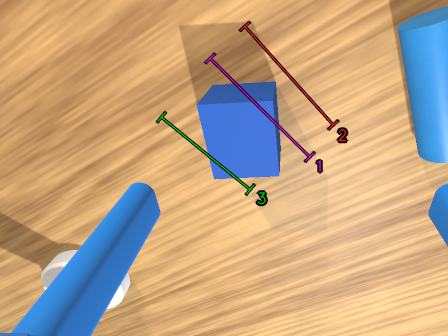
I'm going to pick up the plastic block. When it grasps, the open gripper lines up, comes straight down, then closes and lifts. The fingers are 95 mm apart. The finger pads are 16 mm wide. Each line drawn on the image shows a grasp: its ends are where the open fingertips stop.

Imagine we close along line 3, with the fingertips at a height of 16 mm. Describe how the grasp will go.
A finger catches its edge, and pushes it aside.
